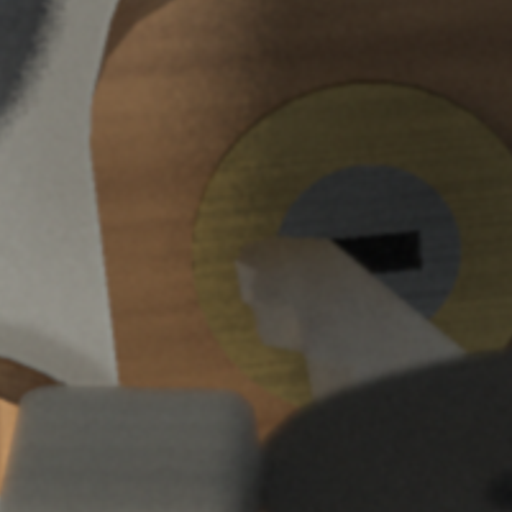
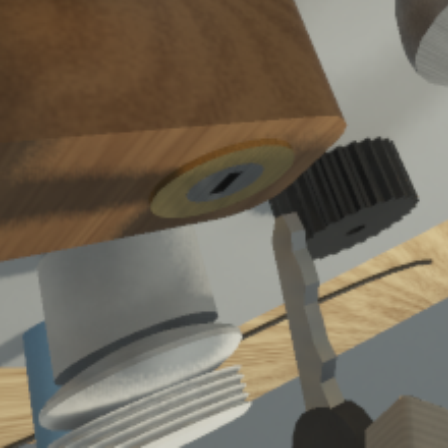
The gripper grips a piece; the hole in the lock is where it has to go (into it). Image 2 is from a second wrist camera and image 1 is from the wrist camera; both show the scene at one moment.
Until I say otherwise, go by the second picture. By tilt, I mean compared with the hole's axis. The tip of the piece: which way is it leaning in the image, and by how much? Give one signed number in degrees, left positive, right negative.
-6.7°
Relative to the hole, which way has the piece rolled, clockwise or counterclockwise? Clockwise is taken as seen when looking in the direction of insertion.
Counterclockwise
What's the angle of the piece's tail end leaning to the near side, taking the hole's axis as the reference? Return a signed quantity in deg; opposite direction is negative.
-11.0
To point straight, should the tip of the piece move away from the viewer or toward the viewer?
away
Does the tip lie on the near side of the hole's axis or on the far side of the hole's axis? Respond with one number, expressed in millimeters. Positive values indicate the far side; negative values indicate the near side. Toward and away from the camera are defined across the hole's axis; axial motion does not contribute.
-3.8
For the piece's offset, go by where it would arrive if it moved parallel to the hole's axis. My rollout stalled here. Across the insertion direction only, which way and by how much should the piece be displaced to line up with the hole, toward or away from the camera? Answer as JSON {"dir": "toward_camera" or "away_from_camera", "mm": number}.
{"dir": "away_from_camera", "mm": 3.8}
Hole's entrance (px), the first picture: (368, 254)
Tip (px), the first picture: (263, 260)
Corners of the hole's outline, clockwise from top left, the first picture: (313, 240), (419, 229), (422, 269), (317, 280)
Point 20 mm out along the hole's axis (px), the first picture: (403, 357)
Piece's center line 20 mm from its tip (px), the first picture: (364, 358)
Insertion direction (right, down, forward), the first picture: [-0.14, -0.27, 0.95]
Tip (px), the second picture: (285, 215)
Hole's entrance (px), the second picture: (225, 182)
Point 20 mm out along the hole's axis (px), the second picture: (262, 301)
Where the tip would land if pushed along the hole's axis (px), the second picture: (266, 158)
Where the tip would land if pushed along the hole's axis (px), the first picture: (256, 215)
